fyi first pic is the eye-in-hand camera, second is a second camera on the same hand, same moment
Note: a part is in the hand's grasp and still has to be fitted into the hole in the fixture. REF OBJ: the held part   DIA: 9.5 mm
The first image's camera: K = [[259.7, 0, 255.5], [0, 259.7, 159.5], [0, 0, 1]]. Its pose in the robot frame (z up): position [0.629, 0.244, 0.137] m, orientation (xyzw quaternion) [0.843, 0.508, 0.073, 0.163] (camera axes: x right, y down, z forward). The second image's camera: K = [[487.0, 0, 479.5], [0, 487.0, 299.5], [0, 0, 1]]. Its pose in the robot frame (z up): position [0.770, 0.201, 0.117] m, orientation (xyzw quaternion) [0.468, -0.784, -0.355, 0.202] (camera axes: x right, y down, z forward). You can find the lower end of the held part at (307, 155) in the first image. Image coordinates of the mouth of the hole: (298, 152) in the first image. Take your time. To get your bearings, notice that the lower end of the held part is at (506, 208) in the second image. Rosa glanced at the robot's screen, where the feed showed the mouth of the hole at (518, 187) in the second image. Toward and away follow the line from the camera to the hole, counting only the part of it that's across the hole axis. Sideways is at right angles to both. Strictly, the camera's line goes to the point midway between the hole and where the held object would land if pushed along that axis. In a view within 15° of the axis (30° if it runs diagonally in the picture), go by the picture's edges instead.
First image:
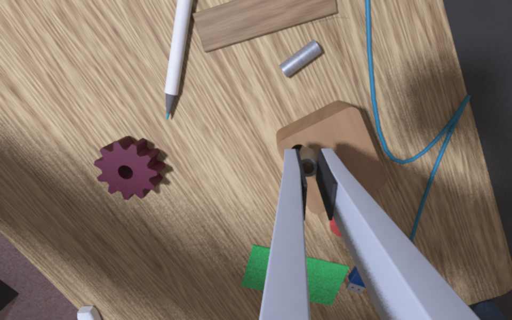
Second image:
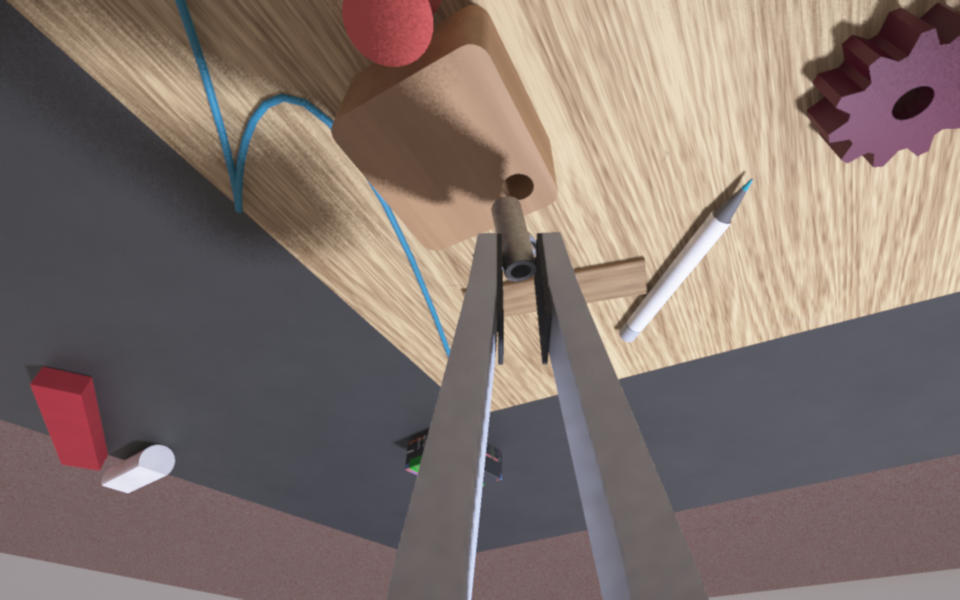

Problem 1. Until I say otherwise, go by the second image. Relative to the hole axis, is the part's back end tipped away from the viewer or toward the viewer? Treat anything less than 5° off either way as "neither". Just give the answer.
Away
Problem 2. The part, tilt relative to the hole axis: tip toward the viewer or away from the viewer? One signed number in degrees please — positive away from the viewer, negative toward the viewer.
-7
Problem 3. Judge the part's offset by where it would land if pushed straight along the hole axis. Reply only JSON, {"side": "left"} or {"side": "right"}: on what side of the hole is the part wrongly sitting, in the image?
{"side": "left"}
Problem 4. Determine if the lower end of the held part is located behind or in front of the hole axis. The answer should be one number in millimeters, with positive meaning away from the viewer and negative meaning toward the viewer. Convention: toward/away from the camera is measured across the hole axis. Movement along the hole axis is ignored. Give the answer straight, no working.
1
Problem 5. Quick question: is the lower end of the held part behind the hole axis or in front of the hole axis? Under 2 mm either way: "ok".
ok
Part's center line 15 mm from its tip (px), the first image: (307, 162)
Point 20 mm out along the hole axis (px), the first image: (302, 163)
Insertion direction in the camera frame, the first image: [0.04, -0.35, 0.94]
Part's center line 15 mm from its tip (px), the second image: (514, 243)
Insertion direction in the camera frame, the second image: [0.01, -0.75, 0.67]
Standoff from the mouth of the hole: 10 mm
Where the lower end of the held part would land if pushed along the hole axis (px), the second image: (505, 189)
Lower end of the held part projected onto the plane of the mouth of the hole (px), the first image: (305, 150)
